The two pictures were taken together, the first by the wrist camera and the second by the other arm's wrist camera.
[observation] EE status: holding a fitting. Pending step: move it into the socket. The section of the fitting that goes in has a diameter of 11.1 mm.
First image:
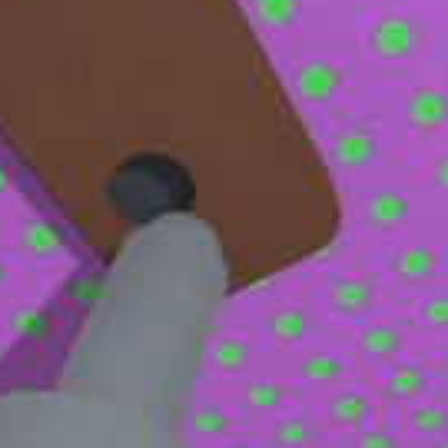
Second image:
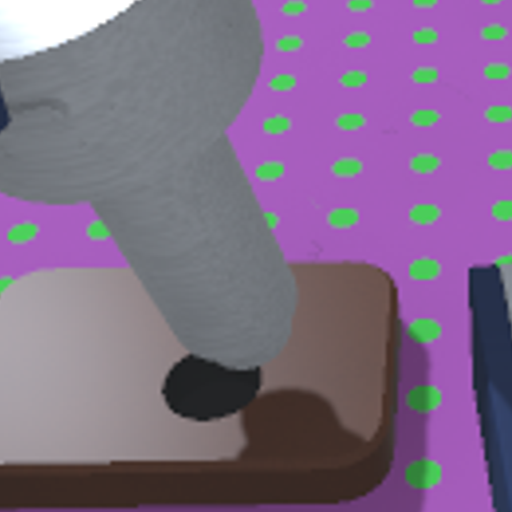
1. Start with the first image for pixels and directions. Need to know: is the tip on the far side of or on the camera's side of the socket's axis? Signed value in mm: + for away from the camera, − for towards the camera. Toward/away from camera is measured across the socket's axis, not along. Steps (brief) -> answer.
The first image: tip at (183, 243), socket at (152, 192)
The second image: tip at (249, 331), socket at (212, 382)
Let g be the gap along the axis, d the offset away from the first image's camera, and s the offset to the right in the first image
s ≈ 4.3 mm
In the first image it looks 7.0 mm out along the axis: 0.52 g + 0.86 d - 0.02 s = 7.0
In the second image it looks 4.8 mm out along the axis: 0.7 g - 0.55 d + 0.46 s = 4.8
Solving: g = 7.1 mm, d = 3.9 mm
So: 3.9

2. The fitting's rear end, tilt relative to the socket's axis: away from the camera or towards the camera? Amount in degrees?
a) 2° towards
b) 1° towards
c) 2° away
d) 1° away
c

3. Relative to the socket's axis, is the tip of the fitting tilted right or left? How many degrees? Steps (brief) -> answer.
Tip at (183, 243)
30 mm back along its center line: (127, 384)
If it were straight, that would be at (190, 384)
The difference has a component of 62.7 px left
At about 8.22 px/mm, that's 62.7 / 8.22 = 7.6 mm
Its rear end leans asin(7.6 / 30) = 15° that way, so its tip points right
So: Right, 15°

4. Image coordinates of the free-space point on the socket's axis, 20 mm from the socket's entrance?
(153, 274)

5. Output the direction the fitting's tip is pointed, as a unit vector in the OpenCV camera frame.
[0.14, -0.73, 0.67]

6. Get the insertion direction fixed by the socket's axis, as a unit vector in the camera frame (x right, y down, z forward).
[-0.11, -0.73, 0.68]

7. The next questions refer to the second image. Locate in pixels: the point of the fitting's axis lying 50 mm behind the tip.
(95, 54)

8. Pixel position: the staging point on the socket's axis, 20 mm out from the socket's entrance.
(182, 265)

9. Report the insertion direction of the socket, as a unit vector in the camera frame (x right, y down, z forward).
[0.06, 0.75, 0.66]

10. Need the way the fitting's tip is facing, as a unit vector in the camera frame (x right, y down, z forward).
[0.17, 0.57, 0.81]

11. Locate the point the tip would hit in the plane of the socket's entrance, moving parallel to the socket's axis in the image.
(258, 371)

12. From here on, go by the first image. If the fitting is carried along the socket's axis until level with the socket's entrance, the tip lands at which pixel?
(182, 216)

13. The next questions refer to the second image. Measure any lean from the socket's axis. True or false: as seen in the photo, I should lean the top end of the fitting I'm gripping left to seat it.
False

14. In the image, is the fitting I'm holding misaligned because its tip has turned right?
Yes
